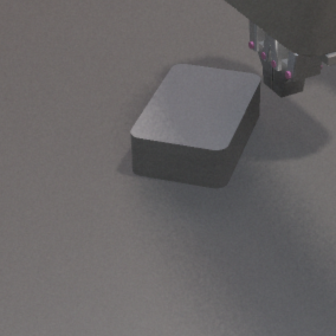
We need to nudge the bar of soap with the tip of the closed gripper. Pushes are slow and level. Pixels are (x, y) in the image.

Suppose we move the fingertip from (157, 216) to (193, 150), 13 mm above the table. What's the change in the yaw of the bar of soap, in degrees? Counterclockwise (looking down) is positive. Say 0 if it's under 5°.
0
